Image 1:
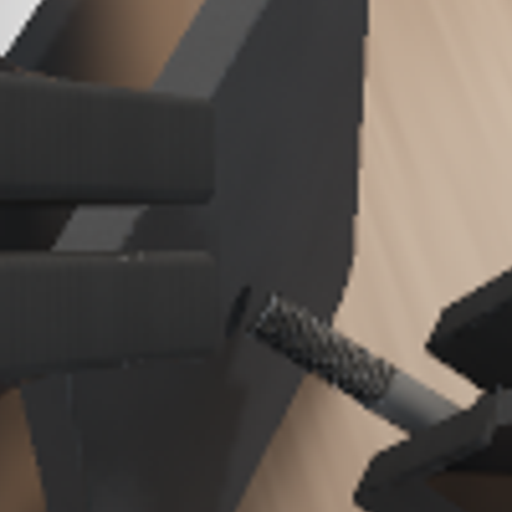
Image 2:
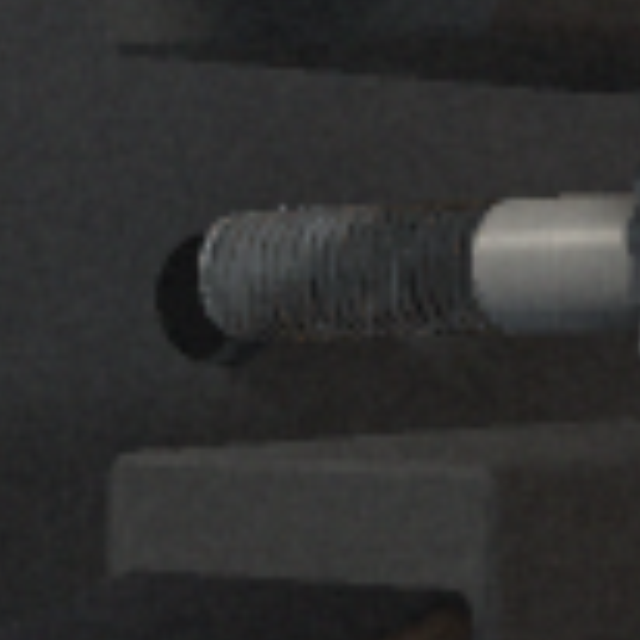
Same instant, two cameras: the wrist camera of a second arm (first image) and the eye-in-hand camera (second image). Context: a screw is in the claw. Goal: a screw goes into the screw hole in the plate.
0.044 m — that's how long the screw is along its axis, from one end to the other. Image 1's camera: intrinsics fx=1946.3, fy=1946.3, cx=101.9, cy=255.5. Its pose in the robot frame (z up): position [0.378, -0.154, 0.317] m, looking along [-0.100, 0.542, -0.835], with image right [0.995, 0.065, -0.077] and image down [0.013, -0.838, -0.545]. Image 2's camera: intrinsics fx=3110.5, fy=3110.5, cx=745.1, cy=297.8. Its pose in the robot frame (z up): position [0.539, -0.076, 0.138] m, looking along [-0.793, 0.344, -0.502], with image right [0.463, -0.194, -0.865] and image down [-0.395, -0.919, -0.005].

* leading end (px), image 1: (259,312)
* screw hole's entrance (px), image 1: (237,312)
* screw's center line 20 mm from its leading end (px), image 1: (371,382)
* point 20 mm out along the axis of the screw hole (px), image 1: (362,360)
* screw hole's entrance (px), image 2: (222,298)
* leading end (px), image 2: (240,275)
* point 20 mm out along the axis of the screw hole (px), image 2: (347,298)
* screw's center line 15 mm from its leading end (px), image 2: (425,269)
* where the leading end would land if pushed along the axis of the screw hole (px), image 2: (223,275)
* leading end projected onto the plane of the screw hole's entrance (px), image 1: (241,305)
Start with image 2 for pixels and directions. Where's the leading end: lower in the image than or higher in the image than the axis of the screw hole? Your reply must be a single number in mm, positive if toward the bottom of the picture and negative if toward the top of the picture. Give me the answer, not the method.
-1
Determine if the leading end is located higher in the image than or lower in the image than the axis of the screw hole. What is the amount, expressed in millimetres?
1 mm higher
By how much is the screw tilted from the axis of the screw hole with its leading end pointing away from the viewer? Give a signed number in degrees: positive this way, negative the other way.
-25
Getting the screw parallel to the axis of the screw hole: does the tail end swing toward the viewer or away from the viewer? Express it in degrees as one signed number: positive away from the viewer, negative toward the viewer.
-25
